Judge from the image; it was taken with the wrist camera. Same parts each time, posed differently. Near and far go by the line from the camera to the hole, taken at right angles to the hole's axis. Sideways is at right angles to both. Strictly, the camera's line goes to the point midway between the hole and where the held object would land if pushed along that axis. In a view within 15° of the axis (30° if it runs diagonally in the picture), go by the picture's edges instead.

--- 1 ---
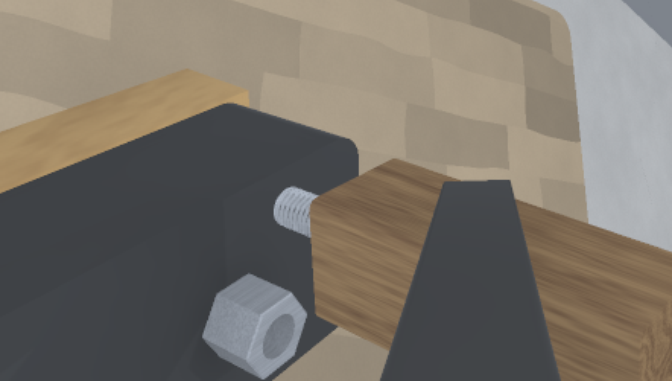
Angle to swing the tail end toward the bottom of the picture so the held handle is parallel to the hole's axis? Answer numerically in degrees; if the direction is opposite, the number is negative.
-1
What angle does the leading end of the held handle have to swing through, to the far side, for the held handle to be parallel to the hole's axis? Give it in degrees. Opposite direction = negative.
-6
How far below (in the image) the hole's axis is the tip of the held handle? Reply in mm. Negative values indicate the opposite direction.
-23.6
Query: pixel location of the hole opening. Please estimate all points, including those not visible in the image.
[279, 336]
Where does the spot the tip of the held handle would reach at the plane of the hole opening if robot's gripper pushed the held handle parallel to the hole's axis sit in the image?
[272, 199]

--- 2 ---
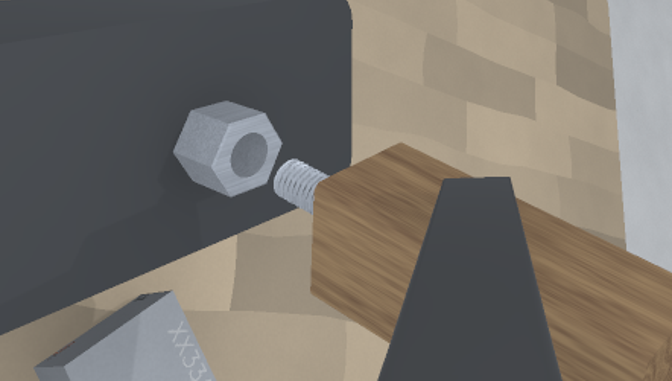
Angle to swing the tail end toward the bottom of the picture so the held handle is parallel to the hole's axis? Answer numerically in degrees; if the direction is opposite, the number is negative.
-6
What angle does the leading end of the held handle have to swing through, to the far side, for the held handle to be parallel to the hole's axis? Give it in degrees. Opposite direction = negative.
4
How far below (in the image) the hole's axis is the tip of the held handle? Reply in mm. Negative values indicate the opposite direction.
1.4
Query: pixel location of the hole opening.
[249, 155]
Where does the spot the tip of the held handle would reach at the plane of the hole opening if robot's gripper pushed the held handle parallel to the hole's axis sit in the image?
[244, 160]

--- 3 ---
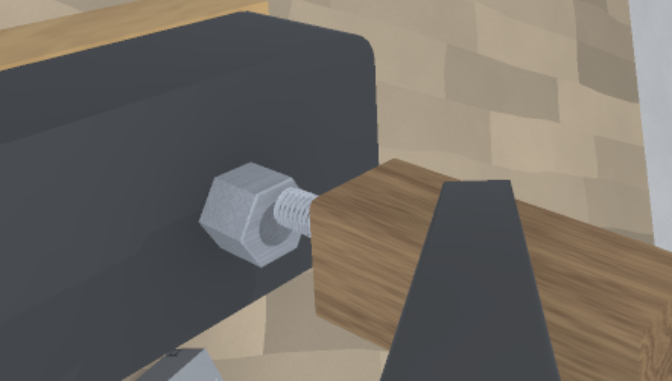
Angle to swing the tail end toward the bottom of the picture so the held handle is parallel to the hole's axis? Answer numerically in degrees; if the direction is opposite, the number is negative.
0
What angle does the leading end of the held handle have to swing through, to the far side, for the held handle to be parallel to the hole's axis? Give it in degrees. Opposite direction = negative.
0
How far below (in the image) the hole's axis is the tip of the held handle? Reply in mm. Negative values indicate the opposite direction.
-3.7
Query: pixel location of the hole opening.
[278, 222]
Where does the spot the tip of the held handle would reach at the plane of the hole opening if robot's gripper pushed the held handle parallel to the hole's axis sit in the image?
[282, 203]

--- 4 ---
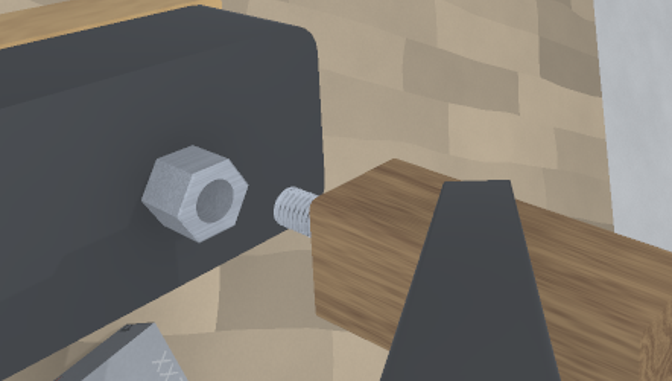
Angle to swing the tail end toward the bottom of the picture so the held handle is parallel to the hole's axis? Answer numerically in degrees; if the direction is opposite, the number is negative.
0
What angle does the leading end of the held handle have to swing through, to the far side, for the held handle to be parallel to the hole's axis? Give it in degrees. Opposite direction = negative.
0
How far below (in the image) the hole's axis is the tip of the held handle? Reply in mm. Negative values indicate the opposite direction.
-4.7
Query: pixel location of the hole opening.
[215, 201]
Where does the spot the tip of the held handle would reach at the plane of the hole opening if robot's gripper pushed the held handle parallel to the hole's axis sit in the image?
[220, 178]

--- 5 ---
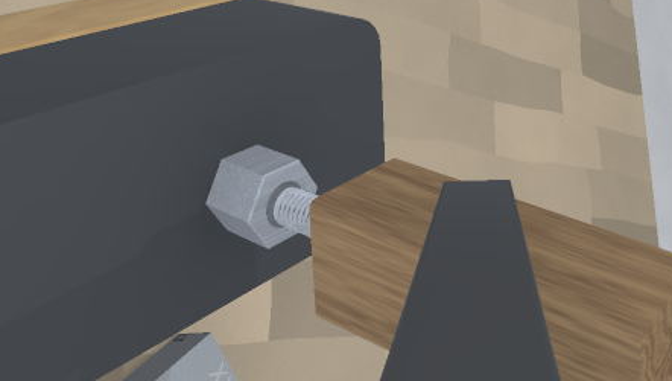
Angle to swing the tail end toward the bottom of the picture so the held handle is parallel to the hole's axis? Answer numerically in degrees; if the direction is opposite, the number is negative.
0
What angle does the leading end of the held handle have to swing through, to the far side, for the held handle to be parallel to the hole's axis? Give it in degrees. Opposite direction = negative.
0
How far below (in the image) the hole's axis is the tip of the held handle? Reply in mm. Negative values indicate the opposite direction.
0.0
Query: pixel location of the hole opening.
[285, 204]
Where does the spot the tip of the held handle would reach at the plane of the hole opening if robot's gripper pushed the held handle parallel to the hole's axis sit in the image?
[285, 204]
